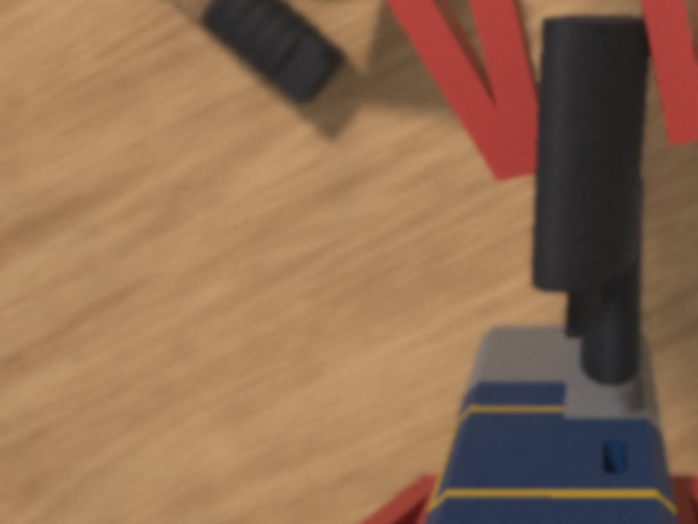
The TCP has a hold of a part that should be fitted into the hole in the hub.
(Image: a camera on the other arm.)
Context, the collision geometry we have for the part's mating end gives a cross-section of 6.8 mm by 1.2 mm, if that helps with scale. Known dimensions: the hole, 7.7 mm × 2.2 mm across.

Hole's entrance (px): [615, 456]
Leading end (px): [582, 327]
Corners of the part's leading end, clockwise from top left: [562, 337], [588, 316], [601, 318], [576, 340]
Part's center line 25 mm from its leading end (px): [599, 27]
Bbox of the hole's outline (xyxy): [602, 439, 628, 474]
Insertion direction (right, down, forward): [0.00, 0.97, 0.26]
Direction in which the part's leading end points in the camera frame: [-0.05, 0.96, 0.27]
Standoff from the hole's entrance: 12.4 mm
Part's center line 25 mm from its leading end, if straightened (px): [582, 26]
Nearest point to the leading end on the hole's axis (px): [616, 323]
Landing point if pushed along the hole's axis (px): [582, 462]

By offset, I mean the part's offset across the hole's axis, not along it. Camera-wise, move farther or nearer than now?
Farther

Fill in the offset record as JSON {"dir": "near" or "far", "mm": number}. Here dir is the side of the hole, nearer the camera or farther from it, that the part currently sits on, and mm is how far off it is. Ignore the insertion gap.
{"dir": "near", "mm": 1.4}

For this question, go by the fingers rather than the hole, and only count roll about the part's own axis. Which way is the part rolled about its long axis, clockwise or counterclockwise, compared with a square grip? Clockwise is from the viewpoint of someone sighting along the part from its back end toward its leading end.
Clockwise

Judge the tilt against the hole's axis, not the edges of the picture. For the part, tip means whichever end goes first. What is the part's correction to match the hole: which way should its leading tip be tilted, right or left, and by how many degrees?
Right, 3 degrees

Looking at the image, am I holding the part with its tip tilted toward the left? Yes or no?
Yes

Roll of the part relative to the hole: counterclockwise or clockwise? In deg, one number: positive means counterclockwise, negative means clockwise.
-18

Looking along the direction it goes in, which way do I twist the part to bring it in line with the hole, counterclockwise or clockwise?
Twist it 18° counterclockwise.

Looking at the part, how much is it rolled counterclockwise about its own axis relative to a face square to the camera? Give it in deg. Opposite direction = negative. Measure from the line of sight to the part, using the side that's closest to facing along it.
-18
